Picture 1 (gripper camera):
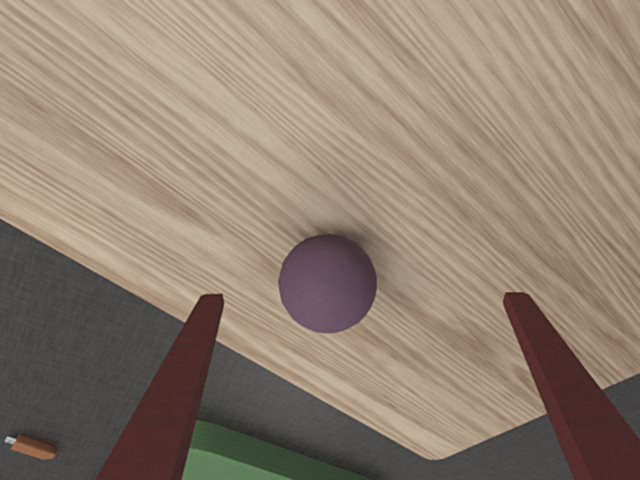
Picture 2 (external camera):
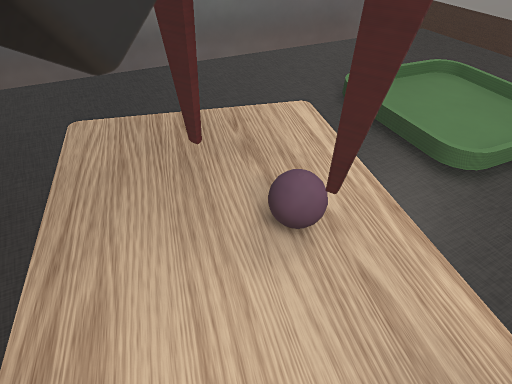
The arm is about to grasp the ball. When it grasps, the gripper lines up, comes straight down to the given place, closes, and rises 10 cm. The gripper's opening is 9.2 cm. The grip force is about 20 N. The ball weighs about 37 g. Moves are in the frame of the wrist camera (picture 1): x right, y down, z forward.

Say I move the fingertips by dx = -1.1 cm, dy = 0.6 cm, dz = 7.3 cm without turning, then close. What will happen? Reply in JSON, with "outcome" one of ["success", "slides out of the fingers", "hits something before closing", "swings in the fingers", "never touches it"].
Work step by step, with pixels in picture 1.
Open fingertips: [233, 291] and [421, 290]
Their height above the table: 2.9 cm
Way in: clear.
The fingers overlap it by 2.0 cm from their tips.
Width at the pads: 4.6 cm
Once gripped, the pads press on it about 10° from head-on.
Weight: about 37 g
Center of mass: [327, 283], 0.1 cm horizontally from the middle of where it's gripped
The pads can hold that.
Answer: {"outcome": "success"}

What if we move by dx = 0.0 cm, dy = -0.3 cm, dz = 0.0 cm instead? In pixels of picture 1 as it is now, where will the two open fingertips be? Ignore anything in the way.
[223, 288] and [503, 287]

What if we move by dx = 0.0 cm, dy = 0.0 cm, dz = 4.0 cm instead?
[243, 286] and [464, 285]

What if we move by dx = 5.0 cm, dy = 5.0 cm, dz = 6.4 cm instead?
[358, 386] and [555, 386]

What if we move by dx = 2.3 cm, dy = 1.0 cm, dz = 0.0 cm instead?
[292, 328] and [573, 328]

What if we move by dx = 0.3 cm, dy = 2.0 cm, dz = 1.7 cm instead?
[241, 346] and [492, 346]

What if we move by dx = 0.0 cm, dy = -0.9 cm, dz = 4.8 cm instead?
[246, 262] and [459, 261]

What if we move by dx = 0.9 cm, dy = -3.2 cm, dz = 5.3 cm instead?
[269, 210] and [476, 208]
